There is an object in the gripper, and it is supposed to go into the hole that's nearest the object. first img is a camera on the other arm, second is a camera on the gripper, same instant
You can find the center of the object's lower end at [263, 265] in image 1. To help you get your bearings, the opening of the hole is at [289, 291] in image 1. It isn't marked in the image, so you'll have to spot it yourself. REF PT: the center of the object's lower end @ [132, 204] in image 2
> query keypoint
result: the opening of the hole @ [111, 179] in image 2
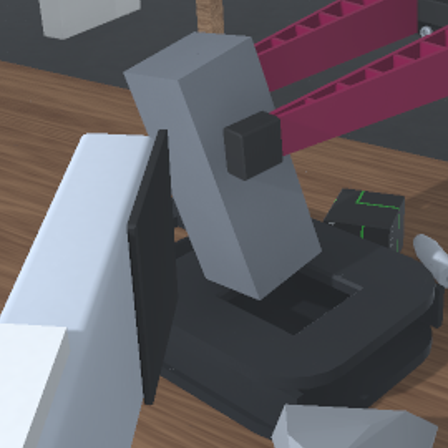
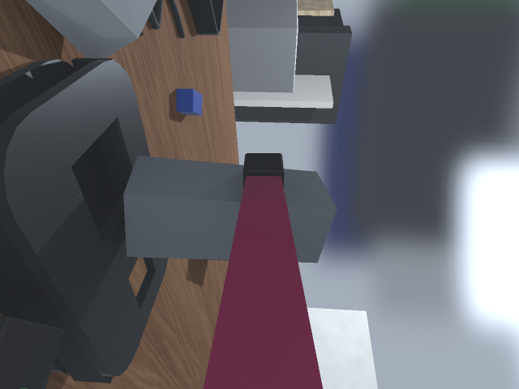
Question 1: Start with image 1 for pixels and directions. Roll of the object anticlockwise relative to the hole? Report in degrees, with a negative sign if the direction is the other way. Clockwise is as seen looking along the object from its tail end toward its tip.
-5

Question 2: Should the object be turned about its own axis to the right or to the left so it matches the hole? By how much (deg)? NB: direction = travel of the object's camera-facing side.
Right, 5°

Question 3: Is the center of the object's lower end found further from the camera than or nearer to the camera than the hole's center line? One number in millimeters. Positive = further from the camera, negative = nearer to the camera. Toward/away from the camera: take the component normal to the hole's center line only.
7.9

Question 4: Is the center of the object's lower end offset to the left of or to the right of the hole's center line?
Left

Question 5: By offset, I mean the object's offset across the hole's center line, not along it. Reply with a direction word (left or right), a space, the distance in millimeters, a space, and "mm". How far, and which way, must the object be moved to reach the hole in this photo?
right 8.1 mm
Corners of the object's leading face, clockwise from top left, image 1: [205, 278], [266, 233], [321, 251], [259, 300]
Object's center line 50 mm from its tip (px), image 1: [214, 130]
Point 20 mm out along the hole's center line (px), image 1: [287, 237]
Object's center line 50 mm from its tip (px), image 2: [259, 212]
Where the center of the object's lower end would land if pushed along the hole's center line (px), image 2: [119, 203]
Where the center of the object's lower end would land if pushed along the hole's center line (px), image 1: [263, 278]
